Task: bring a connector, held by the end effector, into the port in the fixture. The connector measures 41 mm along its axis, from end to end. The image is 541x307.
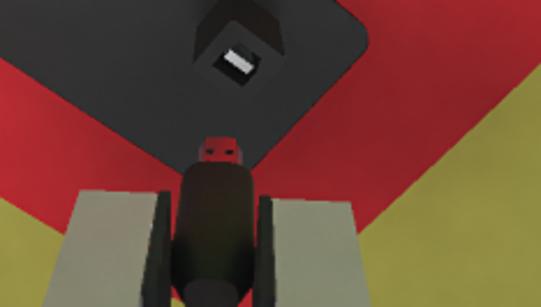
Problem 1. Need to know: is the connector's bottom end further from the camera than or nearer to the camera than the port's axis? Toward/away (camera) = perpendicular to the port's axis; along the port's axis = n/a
further
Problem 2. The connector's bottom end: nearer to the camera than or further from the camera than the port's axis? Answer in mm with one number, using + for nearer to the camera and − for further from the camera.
-6
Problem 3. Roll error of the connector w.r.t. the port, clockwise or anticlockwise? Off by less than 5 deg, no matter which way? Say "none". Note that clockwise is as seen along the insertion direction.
anticlockwise
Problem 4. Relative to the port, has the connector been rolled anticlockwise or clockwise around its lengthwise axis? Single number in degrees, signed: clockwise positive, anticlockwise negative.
-36
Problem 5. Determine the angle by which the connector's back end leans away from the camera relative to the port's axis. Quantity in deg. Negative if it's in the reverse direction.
-1
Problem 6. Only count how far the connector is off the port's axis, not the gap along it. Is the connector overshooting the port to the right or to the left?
left
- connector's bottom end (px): (219, 153)
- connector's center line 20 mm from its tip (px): (215, 214)
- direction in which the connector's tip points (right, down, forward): [-0.05, -0.55, 0.83]
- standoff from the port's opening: 28 mm
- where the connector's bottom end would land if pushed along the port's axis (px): (221, 88)
